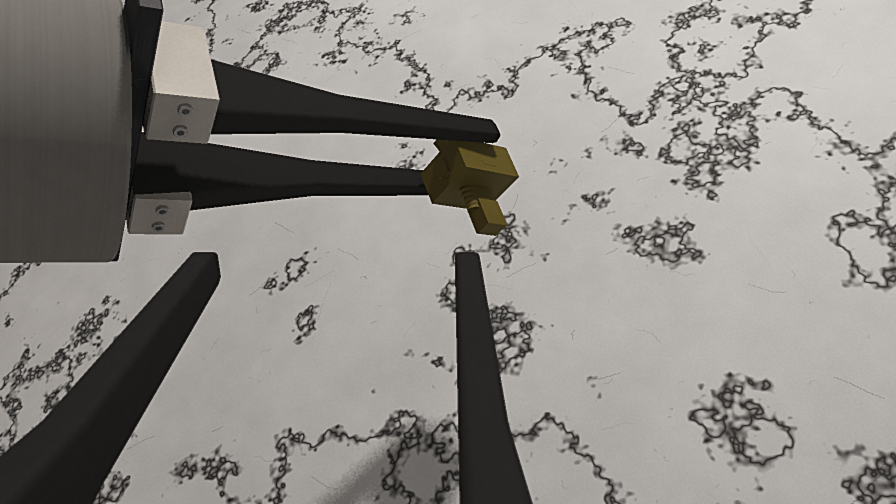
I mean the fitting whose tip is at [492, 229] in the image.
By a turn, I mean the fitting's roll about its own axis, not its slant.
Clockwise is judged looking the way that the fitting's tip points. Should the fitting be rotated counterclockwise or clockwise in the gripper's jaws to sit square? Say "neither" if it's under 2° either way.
Clockwise
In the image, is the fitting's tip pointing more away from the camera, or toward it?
Toward
